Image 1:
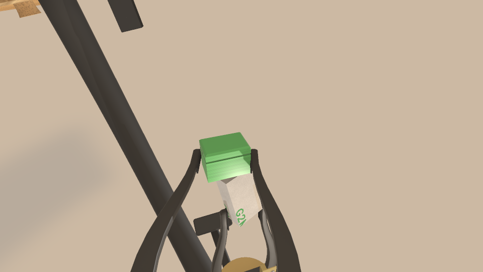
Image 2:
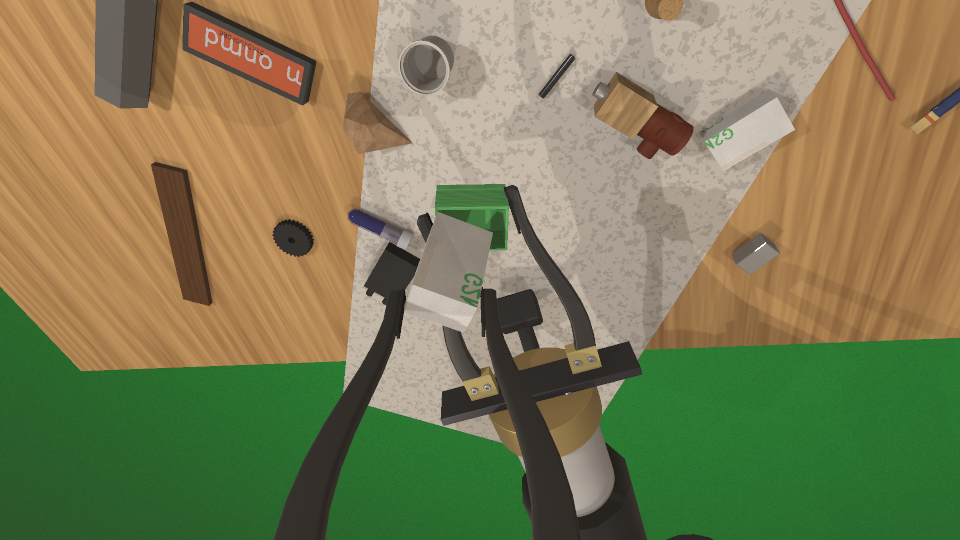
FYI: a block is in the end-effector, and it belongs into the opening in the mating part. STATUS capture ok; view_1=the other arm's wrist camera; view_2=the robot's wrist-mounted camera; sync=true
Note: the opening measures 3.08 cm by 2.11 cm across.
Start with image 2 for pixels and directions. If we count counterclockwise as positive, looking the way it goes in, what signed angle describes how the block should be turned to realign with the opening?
20.6°
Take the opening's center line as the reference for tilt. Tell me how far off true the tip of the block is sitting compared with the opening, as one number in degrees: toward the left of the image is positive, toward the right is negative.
-9.9°
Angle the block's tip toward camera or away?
away
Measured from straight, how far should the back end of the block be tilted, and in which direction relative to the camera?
7.3°, toward the camera
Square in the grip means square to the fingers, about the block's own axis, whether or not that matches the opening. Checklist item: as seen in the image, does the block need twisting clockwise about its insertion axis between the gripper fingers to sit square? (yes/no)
No
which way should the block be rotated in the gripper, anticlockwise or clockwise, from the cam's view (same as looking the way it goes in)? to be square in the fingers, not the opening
anticlockwise
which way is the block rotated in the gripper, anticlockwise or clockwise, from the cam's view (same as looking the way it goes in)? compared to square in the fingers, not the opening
clockwise
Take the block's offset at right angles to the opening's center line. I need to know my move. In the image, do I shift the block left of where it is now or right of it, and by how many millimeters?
Right of it, 6 mm
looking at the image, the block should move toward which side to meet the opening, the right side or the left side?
the right side
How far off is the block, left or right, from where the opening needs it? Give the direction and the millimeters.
6 mm left
